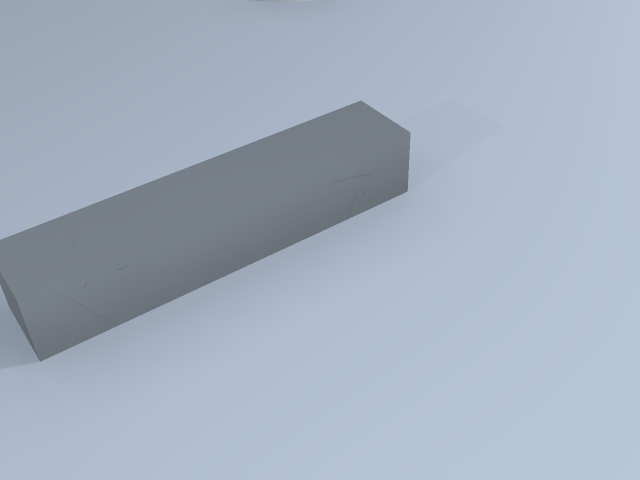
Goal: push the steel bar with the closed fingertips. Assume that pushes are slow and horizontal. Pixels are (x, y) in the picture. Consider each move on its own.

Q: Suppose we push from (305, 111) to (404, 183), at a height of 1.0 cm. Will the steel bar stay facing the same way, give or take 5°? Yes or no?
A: No

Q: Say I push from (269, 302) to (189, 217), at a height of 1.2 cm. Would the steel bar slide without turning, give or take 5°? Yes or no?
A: No

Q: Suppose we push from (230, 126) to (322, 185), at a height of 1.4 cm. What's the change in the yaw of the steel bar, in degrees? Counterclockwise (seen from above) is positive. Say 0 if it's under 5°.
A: -21

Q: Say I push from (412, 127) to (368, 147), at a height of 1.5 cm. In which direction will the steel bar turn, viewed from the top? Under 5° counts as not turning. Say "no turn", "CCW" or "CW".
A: no turn

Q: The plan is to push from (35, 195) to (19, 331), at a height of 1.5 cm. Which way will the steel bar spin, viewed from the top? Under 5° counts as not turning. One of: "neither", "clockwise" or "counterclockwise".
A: counterclockwise

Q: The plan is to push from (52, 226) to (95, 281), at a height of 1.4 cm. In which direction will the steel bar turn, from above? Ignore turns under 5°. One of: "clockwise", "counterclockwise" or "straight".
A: counterclockwise

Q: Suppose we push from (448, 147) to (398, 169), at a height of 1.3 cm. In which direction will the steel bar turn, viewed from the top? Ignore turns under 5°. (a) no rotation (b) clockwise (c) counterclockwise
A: a

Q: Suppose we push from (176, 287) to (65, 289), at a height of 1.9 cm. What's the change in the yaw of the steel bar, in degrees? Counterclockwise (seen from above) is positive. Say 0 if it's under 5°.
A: -8

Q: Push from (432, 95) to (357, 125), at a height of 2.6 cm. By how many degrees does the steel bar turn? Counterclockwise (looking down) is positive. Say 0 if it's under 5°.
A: 0
